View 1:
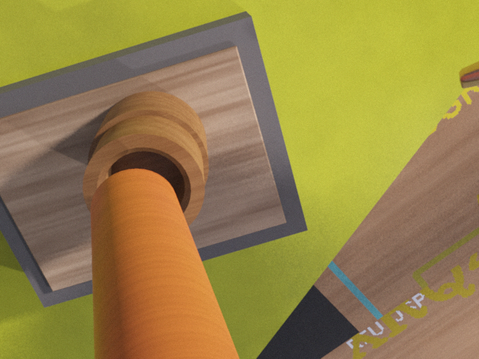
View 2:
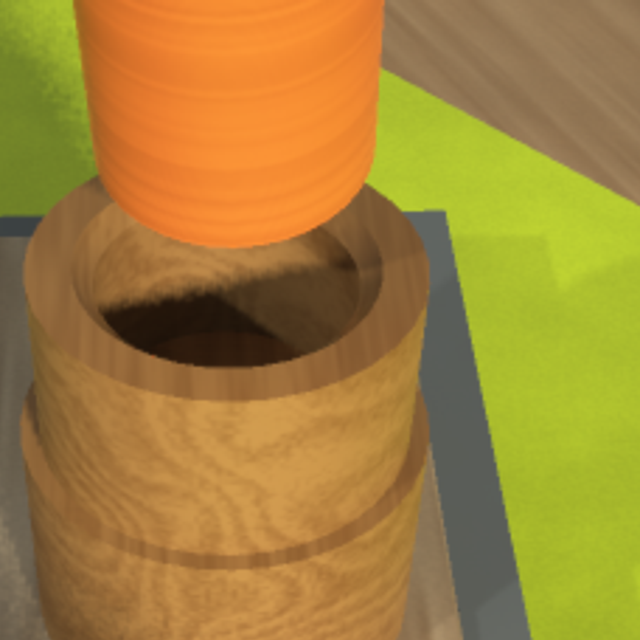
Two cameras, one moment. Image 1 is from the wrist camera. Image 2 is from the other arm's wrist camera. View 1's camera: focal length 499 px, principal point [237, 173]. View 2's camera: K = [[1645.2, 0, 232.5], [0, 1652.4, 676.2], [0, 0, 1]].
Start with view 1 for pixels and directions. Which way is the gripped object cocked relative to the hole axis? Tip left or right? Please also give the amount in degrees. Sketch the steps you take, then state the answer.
Tip at [134, 208]
50 mm back along its center line: [156, 313]
If it were straight, that would be at [111, 318]
The difference has a component of 43.2 px right
At about 4.8 px/mm, that's 43.2 / 4.8 = 9.0 mm
Its tail end leans asin(9.0 / 50) = 10° that way, so its tip points left
=> Left, 10°
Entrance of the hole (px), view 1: [144, 190]
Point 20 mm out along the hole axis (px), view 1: [138, 220]
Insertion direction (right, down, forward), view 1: [-0.09, -0.40, 0.91]
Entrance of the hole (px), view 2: [227, 264]
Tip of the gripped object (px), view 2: [234, 140]
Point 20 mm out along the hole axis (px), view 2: [229, 73]
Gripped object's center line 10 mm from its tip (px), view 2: [231, 51]
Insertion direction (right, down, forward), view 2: [-0.01, 0.63, 0.78]
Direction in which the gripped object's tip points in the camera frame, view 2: [0.03, 0.48, 0.88]
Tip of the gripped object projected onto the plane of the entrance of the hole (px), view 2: [232, 253]
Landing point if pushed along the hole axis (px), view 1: [138, 190]
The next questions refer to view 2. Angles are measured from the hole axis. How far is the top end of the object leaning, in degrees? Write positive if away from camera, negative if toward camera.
-10°
